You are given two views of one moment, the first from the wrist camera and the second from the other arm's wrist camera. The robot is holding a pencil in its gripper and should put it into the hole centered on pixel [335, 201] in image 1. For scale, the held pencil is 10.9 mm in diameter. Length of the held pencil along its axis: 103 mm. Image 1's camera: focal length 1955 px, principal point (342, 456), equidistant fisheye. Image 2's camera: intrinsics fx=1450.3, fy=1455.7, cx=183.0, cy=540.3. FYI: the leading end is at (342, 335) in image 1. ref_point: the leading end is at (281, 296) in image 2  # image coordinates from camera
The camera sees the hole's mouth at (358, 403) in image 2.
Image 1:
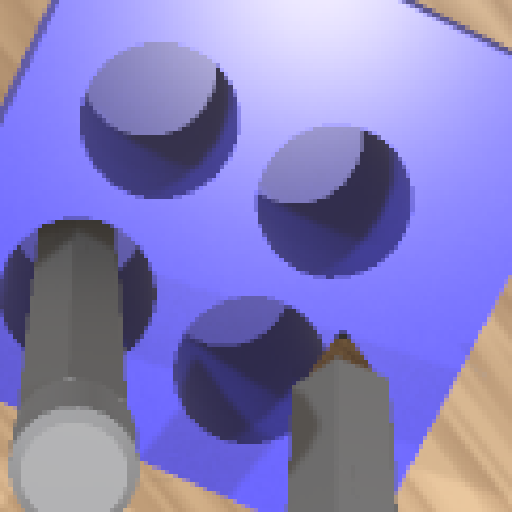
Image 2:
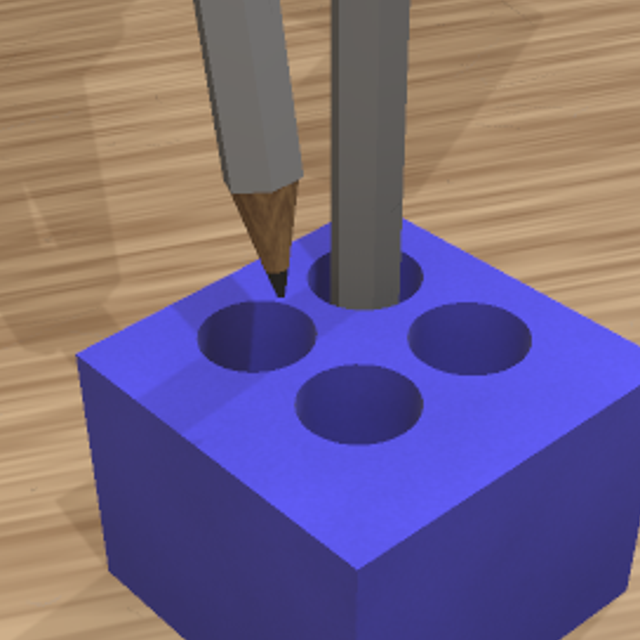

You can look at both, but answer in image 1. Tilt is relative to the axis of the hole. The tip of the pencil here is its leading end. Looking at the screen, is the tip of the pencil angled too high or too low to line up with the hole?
Too high
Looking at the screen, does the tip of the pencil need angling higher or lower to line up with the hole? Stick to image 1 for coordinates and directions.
Lower
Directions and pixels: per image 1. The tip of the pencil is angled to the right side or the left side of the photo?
It is angled to the right side.
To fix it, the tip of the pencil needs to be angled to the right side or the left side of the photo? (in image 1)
It needs to be angled to the left side.
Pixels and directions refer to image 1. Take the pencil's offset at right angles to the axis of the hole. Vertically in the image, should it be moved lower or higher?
Higher
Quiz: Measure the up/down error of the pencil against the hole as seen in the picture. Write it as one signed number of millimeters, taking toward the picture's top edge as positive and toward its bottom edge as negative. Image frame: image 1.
-12 mm
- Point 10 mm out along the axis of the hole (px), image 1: (346, 220)
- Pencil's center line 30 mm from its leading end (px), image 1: (343, 474)
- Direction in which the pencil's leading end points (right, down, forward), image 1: [0.00, -0.48, 0.87]
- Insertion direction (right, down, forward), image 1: [-0.12, -0.32, 0.94]
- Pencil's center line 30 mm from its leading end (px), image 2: (246, 71)
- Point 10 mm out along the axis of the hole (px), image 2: (359, 344)
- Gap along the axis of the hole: 14 mm
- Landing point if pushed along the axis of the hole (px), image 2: (283, 381)
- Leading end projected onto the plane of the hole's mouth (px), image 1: (326, 301)
